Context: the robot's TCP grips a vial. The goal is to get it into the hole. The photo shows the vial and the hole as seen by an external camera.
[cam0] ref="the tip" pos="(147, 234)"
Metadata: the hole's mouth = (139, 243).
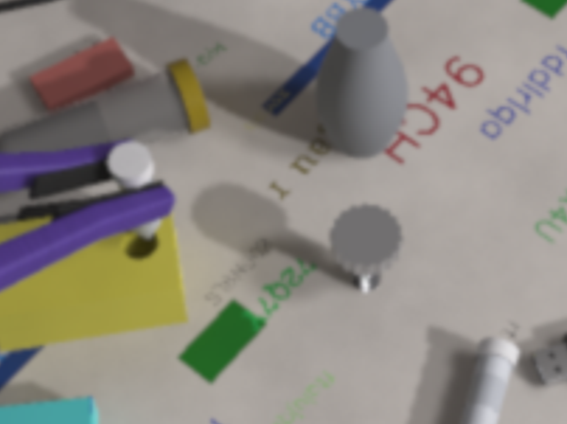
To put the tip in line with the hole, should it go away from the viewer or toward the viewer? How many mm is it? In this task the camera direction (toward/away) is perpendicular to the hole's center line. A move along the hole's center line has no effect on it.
2 mm toward

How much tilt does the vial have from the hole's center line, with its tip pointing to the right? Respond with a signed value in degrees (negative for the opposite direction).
1

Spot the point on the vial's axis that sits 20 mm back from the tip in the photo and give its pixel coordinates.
(140, 204)

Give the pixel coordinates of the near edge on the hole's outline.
(143, 259)

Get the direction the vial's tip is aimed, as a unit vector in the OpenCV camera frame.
[0.05, 0.55, 0.84]

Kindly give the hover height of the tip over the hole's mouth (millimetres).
1

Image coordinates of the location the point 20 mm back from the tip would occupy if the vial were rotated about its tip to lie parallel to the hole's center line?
(140, 203)
